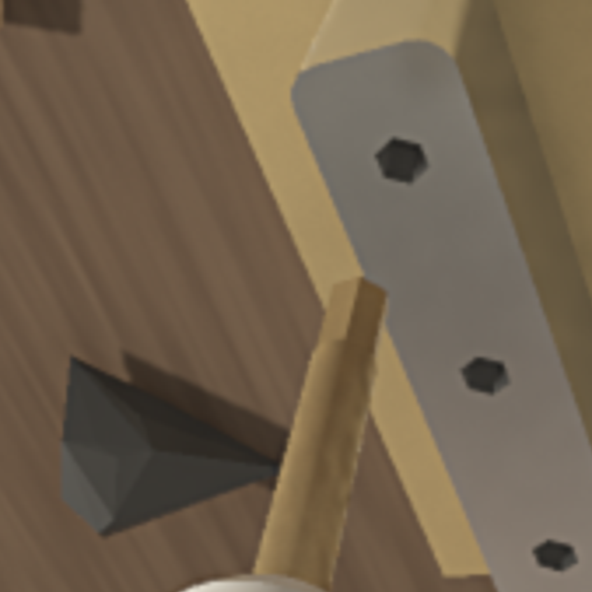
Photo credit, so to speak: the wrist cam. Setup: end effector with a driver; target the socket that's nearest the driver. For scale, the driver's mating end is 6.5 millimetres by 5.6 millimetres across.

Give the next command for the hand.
Tilt the driver's tail end 2 degrees to the left and 4 degrees nearer to the camera, pivoting on its leading end. Turn it 22 degrees anticlockwise, as seen from its tail end. Then push it straight in.
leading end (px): (360, 297)
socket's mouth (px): (402, 161)
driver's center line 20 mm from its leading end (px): (326, 438)
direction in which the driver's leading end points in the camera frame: [0.24, -0.62, 0.74]
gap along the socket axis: 27.7 mm
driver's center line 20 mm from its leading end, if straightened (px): (321, 426)
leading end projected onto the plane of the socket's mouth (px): (401, 161)
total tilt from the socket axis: 4 degrees
